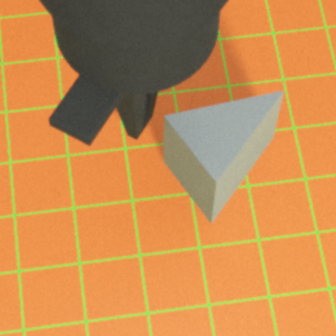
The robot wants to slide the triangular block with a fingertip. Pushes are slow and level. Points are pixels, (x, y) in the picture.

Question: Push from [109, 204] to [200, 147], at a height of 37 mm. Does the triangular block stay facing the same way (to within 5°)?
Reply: Yes
